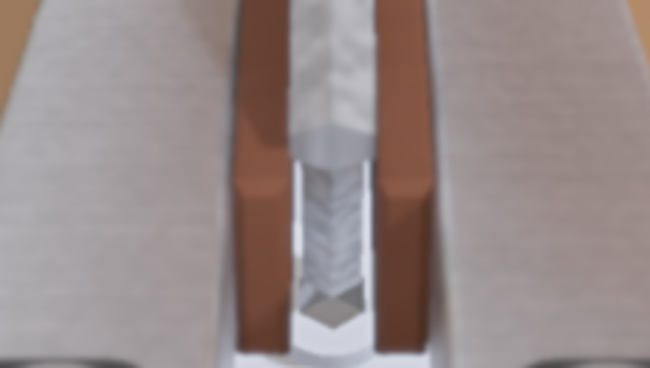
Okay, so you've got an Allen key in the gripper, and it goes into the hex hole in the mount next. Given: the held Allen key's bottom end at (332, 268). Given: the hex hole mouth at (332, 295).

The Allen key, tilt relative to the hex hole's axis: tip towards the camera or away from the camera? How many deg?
0 degrees

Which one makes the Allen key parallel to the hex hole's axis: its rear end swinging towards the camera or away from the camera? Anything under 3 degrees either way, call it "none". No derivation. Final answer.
none

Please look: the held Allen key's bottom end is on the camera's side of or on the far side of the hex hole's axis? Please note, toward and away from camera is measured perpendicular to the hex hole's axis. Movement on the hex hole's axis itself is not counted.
Far side

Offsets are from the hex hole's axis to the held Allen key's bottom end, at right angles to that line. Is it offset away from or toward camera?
Away

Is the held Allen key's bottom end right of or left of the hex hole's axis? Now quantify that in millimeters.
0.0 mm

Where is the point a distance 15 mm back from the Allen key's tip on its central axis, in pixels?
(332, 139)

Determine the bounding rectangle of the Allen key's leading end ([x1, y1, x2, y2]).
[303, 239, 361, 297]

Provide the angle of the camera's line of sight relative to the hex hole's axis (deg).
25

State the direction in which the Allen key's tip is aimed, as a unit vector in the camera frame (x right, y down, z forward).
[0.00, 0.59, 0.81]

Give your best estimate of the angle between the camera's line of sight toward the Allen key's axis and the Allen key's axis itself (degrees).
26

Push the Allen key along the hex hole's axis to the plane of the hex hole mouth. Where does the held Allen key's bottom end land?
(332, 285)

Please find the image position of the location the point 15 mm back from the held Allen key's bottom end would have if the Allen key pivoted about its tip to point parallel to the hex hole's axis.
(332, 139)
